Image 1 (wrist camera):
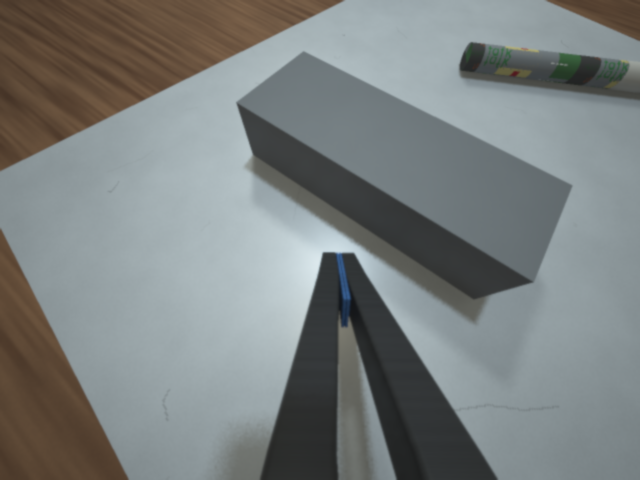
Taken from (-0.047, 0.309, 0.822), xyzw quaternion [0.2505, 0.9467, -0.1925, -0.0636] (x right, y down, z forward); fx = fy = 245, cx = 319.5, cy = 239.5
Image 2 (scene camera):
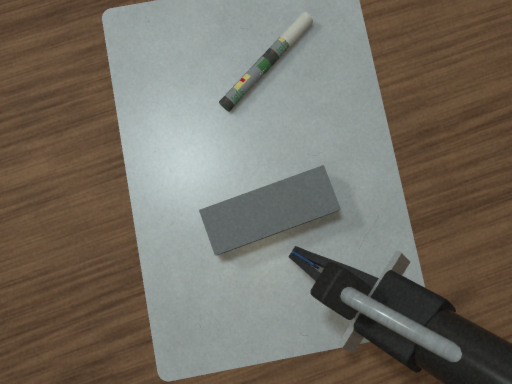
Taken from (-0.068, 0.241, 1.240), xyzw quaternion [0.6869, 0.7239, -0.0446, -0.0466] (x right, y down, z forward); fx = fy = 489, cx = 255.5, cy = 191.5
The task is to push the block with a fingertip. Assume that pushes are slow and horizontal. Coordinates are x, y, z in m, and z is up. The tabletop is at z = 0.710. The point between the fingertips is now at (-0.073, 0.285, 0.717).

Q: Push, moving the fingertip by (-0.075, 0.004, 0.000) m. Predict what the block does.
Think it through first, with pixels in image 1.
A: The push goes from (337, 263) to (468, 201).
In image 1, it goes mostly right.
The center of mass is at (383, 167). Projected to the push's height, it's at (378, 178).
The push's line passes below the center of mass.
Pushing right, below the center of mass, turns it counterclockwise.
Answer: It slides, and turns counterclockwise by about 30° (seen from above).
